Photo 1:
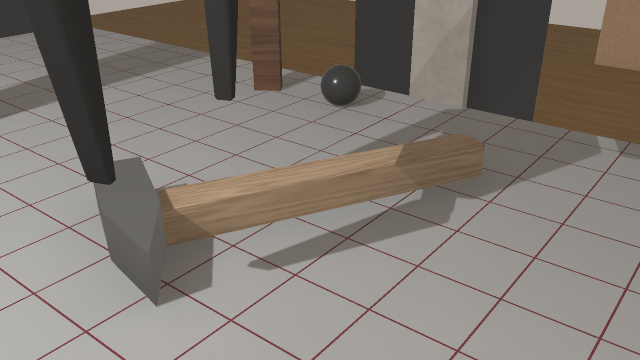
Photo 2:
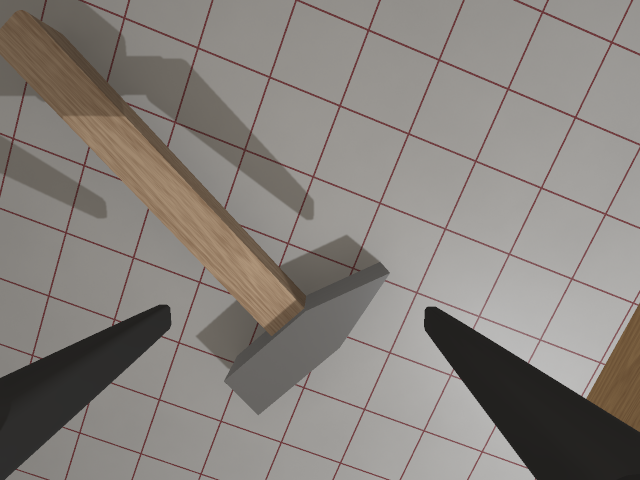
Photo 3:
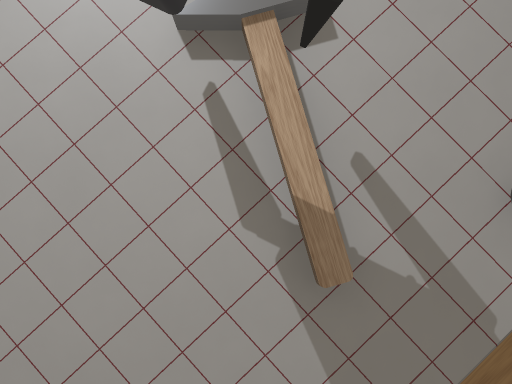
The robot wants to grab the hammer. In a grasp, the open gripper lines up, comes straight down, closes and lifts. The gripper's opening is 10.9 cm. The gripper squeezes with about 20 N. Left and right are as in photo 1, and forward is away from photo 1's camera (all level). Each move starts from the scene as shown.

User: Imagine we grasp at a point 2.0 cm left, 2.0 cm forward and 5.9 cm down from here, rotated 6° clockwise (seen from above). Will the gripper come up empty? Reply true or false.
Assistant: false

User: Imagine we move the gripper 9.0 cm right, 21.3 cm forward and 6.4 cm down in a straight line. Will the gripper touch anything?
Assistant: Yes.

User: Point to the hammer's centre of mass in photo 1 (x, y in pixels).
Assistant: (155, 211)
